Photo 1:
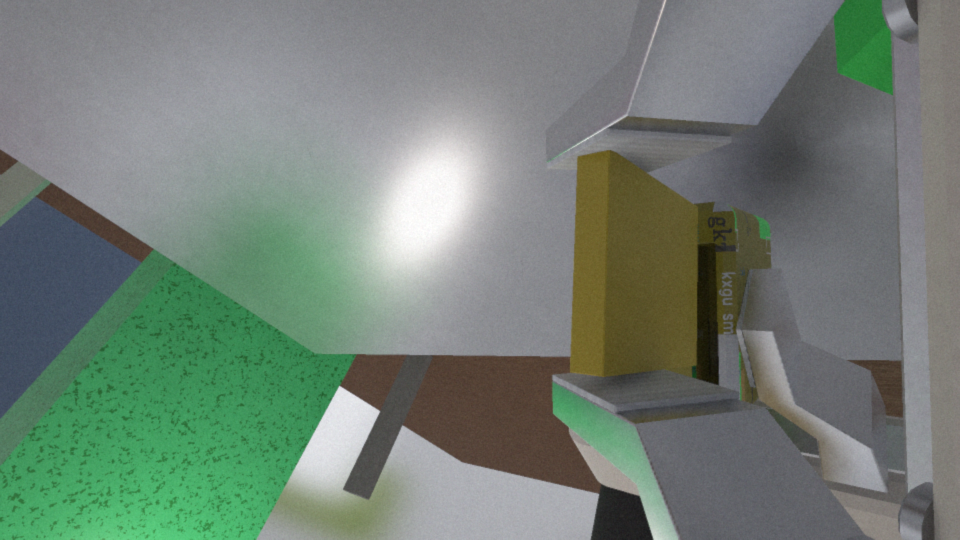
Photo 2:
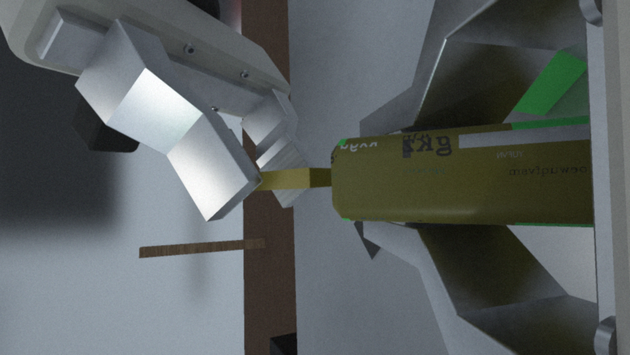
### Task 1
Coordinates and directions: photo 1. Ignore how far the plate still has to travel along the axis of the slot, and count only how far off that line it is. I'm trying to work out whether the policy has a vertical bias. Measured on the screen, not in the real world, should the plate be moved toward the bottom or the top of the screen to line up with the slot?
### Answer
Bottom
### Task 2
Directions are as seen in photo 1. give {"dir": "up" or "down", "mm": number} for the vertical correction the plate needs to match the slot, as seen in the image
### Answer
{"dir": "down", "mm": 9}
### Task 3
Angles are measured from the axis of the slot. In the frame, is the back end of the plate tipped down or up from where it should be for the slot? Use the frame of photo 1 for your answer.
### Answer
up
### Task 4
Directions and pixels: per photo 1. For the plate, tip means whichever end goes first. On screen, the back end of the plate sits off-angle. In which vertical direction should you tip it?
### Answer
Down
